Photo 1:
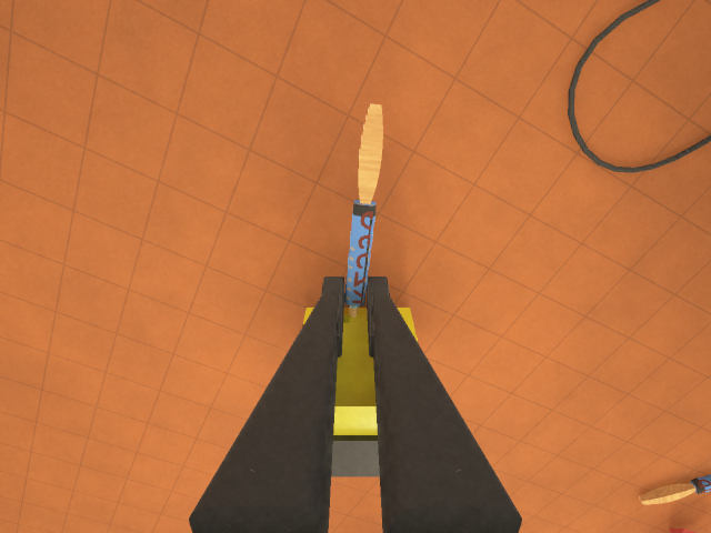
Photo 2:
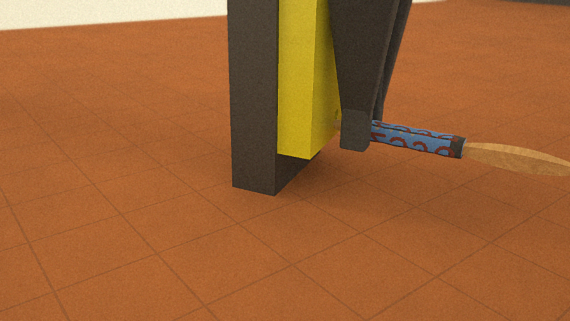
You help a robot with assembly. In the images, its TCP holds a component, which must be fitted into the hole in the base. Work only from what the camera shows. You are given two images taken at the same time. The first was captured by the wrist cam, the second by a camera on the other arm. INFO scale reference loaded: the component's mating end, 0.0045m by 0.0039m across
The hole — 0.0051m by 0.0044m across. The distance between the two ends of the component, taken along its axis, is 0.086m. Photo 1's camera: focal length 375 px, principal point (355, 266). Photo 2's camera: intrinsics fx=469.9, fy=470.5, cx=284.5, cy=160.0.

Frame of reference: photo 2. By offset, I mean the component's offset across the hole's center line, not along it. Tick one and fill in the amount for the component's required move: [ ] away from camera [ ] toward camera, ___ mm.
Away from camera, 2 mm
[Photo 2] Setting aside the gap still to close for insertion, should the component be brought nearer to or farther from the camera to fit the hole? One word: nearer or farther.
farther
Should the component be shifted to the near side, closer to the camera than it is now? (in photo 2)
No
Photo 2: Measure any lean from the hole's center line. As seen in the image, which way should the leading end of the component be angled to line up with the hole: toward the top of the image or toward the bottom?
bottom
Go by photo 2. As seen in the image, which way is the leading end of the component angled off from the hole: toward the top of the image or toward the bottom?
top
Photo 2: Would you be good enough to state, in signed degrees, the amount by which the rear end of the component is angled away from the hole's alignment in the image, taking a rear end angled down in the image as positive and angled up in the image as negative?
+2°
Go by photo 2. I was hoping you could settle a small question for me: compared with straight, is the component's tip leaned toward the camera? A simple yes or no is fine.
No
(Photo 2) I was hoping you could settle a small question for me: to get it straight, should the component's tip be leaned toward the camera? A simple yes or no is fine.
Yes
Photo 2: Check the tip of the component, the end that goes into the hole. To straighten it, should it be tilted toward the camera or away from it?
Toward the camera
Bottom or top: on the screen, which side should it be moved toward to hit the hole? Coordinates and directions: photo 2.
top
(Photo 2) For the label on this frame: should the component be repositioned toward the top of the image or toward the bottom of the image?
Top
